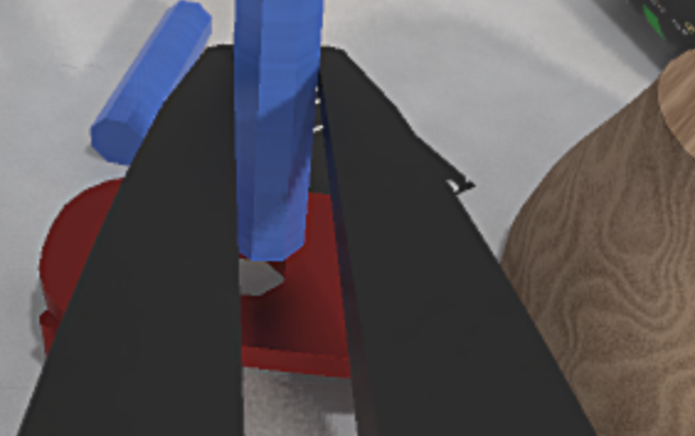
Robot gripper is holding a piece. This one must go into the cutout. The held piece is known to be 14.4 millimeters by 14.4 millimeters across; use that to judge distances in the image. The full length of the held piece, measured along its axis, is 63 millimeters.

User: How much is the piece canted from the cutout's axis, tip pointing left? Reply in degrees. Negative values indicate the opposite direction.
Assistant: 0
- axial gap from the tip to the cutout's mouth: 9.3 mm
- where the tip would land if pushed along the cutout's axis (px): [263, 268]
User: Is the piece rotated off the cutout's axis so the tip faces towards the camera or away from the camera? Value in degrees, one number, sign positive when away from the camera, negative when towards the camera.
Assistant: 0
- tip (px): [265, 234]
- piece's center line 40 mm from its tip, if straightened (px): [276, 64]
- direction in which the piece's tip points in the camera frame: [-0.05, 0.84, 0.54]
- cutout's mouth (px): [247, 266]
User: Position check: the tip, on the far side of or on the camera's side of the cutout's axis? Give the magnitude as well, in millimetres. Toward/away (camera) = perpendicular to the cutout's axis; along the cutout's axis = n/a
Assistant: camera's side, 0.2 mm
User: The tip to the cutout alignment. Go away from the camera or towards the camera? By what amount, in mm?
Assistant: away, 0.2 mm
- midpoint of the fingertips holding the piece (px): [274, 52]
